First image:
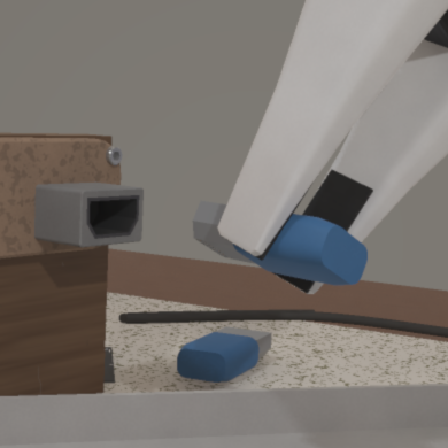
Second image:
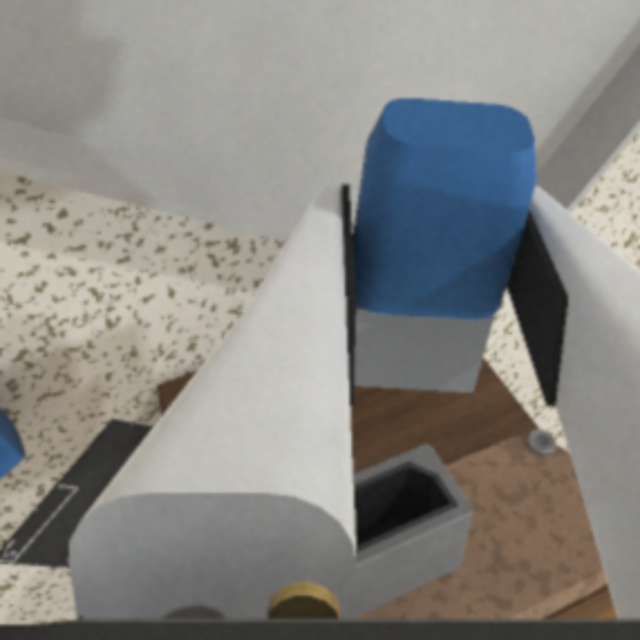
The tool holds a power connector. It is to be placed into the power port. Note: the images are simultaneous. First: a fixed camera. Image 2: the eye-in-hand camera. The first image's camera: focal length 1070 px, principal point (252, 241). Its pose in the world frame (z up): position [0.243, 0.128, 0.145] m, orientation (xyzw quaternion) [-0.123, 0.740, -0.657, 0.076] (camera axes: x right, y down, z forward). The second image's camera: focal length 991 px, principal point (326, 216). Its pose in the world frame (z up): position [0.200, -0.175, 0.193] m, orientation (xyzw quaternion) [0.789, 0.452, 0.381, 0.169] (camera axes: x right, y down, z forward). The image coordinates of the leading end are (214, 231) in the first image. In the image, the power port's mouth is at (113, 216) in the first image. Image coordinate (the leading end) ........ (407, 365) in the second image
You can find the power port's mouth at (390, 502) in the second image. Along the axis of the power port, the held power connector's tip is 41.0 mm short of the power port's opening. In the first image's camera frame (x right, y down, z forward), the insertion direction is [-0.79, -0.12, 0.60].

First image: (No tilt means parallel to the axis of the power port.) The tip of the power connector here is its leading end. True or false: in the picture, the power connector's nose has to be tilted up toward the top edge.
False

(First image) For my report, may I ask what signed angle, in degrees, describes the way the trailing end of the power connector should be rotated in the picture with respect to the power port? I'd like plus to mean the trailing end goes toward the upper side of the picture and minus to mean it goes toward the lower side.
+2°

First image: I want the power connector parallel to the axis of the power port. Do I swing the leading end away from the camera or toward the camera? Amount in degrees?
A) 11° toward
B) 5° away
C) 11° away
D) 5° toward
D

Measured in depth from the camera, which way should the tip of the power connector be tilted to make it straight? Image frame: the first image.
Toward the camera

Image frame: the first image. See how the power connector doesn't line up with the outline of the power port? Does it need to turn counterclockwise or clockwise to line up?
counterclockwise

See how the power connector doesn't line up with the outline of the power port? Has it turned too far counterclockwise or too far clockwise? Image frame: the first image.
clockwise
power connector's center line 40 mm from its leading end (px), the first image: (323, 251)
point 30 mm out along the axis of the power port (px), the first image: (186, 227)
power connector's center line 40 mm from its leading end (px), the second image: (448, 168)
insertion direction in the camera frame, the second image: [-0.02, 0.74, 0.68]
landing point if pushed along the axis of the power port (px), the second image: (390, 502)
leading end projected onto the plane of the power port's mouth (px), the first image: (113, 216)

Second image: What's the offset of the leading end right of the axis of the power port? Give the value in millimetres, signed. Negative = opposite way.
0.0

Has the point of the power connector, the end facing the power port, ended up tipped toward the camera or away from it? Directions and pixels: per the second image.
Toward the camera

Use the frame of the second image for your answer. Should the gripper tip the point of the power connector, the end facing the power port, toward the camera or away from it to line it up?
Away from it

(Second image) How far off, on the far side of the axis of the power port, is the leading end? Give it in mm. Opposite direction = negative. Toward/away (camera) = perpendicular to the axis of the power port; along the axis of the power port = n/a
0.0
